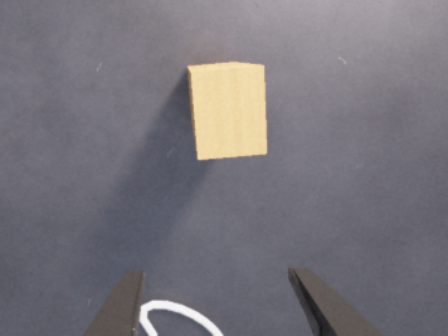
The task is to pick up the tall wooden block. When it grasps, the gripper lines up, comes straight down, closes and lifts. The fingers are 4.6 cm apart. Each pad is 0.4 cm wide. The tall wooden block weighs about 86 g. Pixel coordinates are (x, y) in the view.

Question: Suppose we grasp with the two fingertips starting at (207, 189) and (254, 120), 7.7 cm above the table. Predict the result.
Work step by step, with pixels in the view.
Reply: Way in: a finger hits the tall wooden block at (265, 128).
Answer: A finger hits the tall wooden block on the way in.
